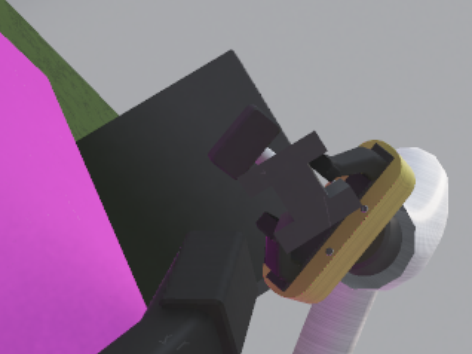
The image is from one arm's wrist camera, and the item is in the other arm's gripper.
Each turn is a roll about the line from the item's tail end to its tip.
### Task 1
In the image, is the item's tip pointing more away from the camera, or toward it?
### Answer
Toward
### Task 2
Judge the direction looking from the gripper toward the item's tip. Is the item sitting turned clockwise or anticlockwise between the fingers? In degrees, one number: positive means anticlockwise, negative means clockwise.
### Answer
+18
